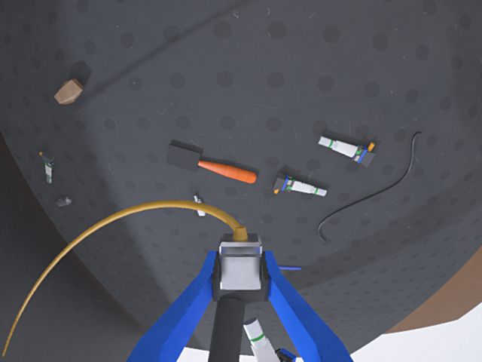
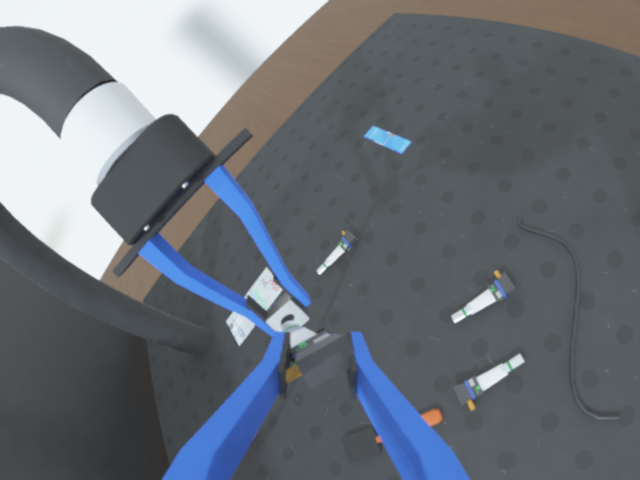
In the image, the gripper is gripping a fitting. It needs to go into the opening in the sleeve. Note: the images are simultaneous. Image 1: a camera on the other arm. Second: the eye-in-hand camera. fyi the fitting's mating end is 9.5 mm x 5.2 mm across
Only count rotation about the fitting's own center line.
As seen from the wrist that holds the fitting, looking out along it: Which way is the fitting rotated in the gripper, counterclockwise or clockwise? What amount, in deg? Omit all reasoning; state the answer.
counterclockwise, 25.7 deg
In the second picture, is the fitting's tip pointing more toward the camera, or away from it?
away
